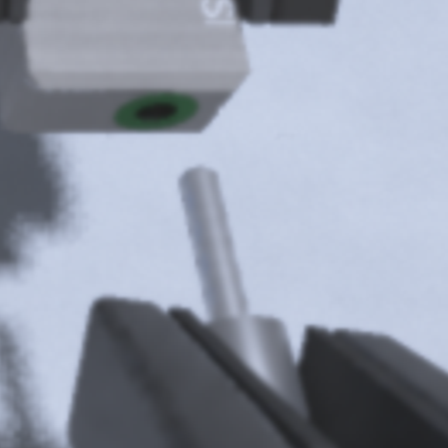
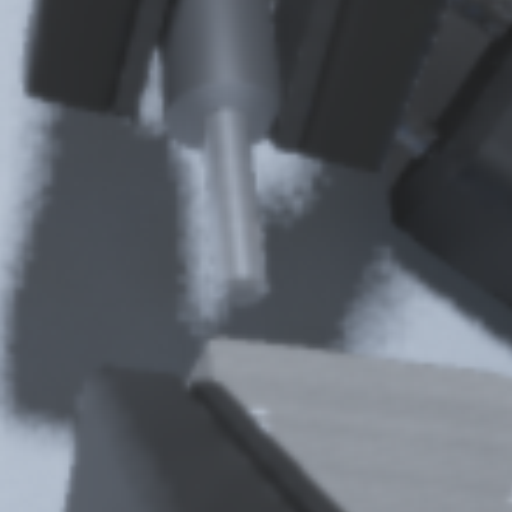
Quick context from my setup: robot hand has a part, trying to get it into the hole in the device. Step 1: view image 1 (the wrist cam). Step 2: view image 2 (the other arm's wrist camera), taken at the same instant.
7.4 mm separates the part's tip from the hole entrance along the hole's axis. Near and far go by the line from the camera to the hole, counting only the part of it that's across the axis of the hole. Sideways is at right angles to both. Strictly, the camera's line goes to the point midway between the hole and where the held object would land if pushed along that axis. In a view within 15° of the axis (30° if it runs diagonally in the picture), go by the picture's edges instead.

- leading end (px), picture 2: (242, 297)
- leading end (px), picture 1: (196, 172)
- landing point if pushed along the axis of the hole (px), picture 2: (251, 375)
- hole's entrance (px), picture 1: (156, 112)
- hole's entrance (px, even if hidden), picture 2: (286, 384)
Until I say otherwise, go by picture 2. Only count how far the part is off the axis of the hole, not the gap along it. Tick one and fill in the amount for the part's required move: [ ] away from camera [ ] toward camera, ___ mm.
Away from camera, 1.7 mm
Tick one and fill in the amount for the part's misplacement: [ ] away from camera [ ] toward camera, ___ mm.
Toward camera, 1.7 mm
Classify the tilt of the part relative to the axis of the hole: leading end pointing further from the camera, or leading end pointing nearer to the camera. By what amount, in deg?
further, 3.7°
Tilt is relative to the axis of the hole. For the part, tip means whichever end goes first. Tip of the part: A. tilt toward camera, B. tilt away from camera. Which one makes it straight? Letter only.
A
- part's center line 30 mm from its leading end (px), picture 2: (212, 11)
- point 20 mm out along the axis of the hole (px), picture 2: (260, 185)
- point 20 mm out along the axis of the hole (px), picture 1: (185, 289)
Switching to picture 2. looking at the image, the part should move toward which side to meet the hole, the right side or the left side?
the right side
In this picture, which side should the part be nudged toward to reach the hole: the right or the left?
It should be nudged toward the right.
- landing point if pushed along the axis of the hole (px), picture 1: (185, 109)
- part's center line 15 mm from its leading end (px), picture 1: (226, 306)
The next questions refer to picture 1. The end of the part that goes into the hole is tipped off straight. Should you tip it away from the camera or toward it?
toward
